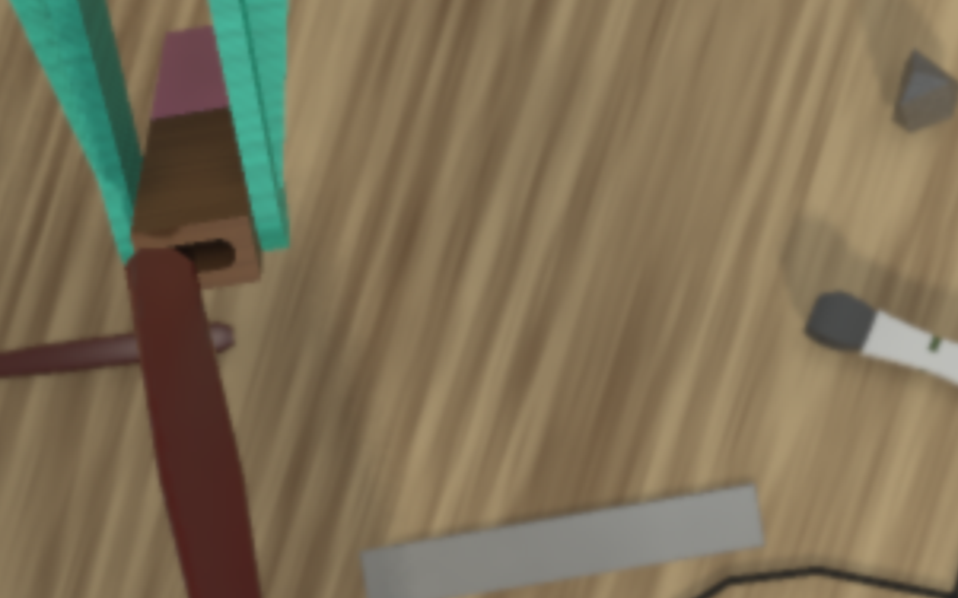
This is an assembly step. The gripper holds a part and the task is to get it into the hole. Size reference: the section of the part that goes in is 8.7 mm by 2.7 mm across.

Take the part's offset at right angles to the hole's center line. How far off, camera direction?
1 mm too close to the camera.
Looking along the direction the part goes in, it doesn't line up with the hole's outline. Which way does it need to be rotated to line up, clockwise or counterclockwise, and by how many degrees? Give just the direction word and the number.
counterclockwise 17
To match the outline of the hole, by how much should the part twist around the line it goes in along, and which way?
Anticlockwise, 17°.
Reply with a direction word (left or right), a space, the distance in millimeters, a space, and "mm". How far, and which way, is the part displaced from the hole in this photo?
left 5 mm
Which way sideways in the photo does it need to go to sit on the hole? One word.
right
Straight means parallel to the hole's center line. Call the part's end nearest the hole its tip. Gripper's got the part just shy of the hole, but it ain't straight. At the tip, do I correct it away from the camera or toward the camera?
Toward
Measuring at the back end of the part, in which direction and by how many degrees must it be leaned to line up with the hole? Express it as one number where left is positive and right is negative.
+9°
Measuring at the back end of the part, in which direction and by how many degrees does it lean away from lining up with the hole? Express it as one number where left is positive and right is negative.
-9°
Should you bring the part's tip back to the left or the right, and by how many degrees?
The right, 9°
